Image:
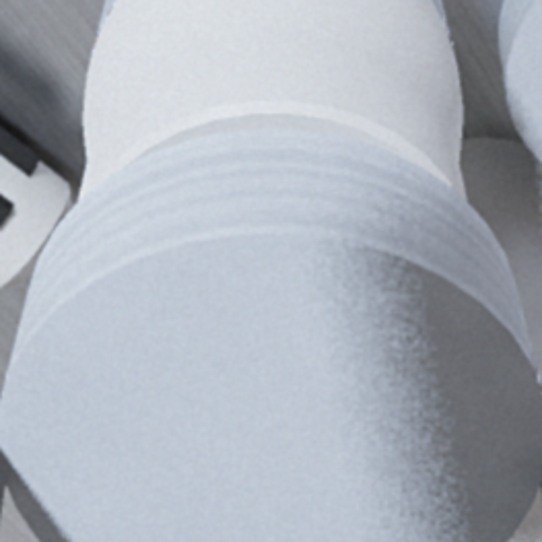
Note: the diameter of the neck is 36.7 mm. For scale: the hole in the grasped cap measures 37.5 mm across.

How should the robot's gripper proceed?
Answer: It's lined up and straight, so slide it straight on.
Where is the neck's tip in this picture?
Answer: [272, 285]
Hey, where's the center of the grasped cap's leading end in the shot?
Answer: [272, 338]
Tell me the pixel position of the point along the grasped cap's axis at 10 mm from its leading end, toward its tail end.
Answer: [272, 421]
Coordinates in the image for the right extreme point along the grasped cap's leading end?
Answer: [517, 339]
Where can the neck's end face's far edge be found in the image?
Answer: [272, 429]
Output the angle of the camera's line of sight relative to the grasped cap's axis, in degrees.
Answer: 39.7
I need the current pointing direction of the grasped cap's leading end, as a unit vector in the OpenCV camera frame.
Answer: [0.01, -0.57, 0.82]
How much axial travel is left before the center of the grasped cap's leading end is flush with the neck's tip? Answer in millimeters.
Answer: 7.4 mm
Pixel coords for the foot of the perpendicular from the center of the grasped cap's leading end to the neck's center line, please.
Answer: [272, 338]
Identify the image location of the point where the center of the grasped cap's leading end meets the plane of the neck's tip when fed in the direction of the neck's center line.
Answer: [272, 285]
